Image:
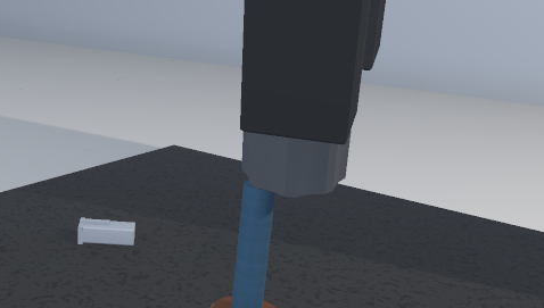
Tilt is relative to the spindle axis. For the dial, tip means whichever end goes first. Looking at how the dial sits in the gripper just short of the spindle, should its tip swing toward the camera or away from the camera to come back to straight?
Its tip should swing 14° toward the camera.

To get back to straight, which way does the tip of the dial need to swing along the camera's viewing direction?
Toward the camera

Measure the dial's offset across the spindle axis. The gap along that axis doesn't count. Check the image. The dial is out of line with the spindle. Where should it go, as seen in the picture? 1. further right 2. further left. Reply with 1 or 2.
2

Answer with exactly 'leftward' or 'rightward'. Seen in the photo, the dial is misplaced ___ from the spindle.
rightward

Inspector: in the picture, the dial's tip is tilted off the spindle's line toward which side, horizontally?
Right

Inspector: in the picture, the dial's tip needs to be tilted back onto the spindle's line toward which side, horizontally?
Left

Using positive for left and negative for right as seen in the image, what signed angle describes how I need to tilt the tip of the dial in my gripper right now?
2°
